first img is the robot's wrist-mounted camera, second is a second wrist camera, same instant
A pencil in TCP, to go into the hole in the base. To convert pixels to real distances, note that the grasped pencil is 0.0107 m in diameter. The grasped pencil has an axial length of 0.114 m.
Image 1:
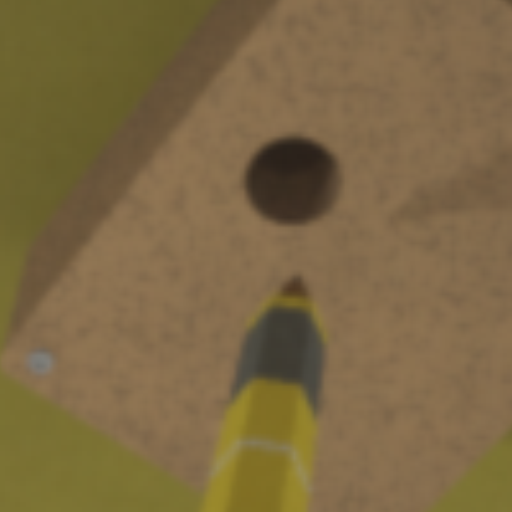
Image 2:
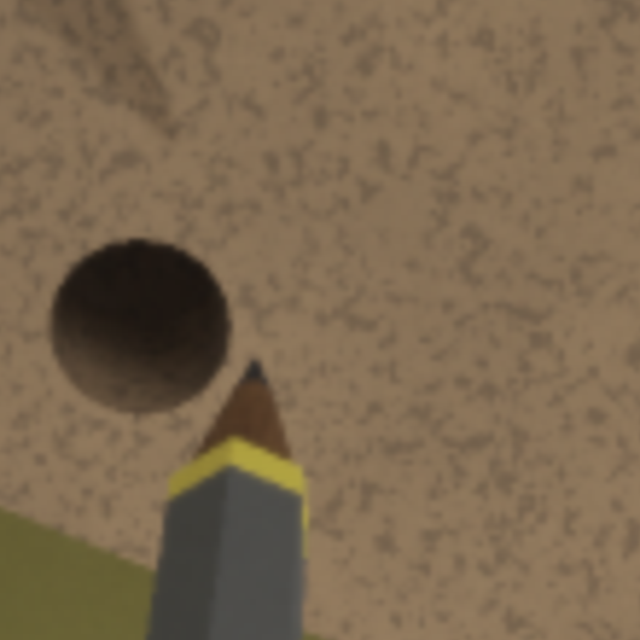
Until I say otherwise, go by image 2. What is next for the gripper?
Swing the pencil's tail end 5 degrees to the right and 7 degrees toward the viewer, pivoting on its leading end. Move the pencil 8.9 mm to the left and 2.0 mm away from the viewer. Then guide it straight in.
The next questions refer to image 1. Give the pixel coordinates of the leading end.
[296, 277]
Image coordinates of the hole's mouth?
[292, 181]
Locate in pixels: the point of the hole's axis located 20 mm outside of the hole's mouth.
[298, 238]
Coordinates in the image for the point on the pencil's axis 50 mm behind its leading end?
[269, 431]
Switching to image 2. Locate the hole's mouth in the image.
[140, 328]
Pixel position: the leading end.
[255, 367]
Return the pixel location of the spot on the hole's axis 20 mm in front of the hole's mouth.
[137, 427]
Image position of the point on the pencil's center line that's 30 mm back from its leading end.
[231, 586]
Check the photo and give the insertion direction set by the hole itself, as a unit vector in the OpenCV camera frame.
[0.00, -0.56, 0.83]
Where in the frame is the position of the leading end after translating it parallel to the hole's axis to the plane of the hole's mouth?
[251, 302]
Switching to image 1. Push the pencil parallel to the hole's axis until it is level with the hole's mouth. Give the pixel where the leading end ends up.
[292, 236]
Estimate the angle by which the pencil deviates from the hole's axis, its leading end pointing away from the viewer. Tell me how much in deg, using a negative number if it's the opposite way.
+7
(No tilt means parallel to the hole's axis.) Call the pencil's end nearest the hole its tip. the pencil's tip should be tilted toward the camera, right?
yes
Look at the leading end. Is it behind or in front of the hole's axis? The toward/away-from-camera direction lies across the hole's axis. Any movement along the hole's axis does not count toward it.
behind
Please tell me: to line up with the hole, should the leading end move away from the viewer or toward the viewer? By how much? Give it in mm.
toward, 9.1 mm
